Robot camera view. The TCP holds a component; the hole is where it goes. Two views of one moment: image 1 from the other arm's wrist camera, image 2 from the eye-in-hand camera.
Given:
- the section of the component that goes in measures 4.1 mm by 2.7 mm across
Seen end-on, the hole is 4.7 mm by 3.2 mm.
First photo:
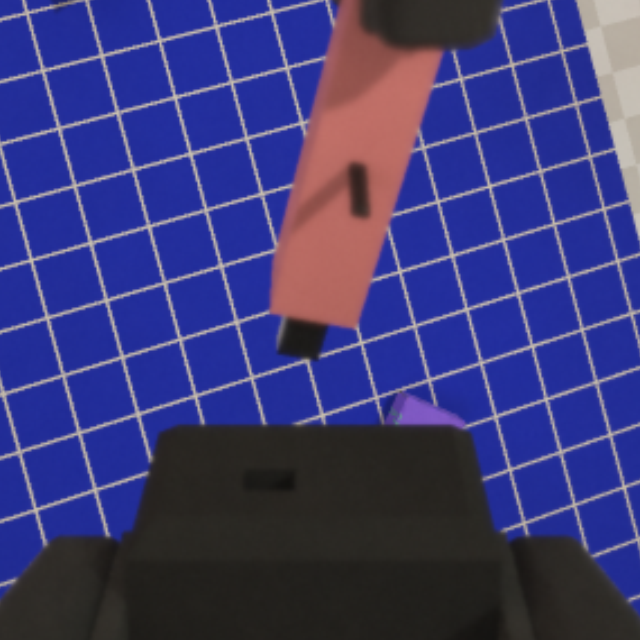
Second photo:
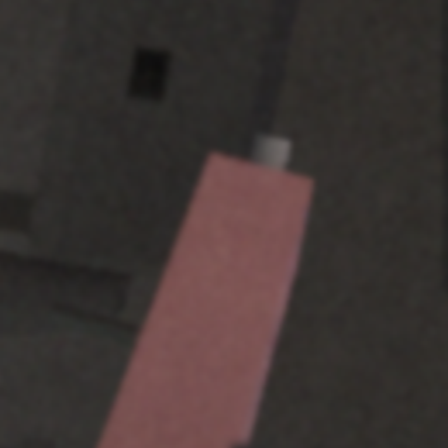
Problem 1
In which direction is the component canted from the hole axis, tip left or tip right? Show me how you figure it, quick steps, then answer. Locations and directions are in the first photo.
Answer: Tip at (297, 349)
30 mm back along its center line: (374, 80)
If it were straight, that would be at (295, 48)
The difference has a component of 75.4 px right
At about 11.36 px/mm, that's 75.4 / 11.36 = 6.6 mm
Its tail end leans asin(6.6 / 30) = 13° that way, so its tip points left
Answer: left
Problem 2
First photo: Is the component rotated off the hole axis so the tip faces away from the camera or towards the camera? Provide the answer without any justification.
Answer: away
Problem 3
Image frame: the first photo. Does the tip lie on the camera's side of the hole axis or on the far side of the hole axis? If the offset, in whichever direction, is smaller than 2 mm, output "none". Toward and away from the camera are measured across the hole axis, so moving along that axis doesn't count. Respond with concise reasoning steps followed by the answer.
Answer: The first photo: tip at (297, 349), hole at (269, 479)
The second photo: tip at (271, 157), hole at (149, 74)
Let g be the gap along the axis, d the offset away from the first photo's camera, and s the offset to the right in the first photo
s ≈ 2.8 mm
In the first photo it looks 12.0 mm out along the axis: 0.83 g + 0.56 d - 0.01 s = 12.0
In the second photo it looks 10.1 mm across the axis (right is positive): 0.99 d - 0.11 s = 10.1
Solving: g = 7.4 mm, d = 10.5 mm
Answer: far side
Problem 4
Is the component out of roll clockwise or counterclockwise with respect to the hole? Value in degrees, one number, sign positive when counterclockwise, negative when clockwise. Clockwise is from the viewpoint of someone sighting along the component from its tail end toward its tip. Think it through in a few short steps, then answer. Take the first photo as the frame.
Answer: Across its tip, its midline runs from (276, 345) to (317, 352)
Matched to the hole, that would run from (276, 344) to (317, 353)
So it's rolled about 2° counterclockwise
Answer: 2
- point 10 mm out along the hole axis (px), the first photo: (267, 379)
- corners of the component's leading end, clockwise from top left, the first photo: (277, 336), (317, 343), (317, 361), (276, 354)
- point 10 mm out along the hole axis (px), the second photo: (148, 121)
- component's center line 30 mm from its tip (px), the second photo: (183, 425)
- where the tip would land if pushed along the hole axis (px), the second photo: (265, 121)
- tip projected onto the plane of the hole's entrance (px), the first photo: (297, 416)
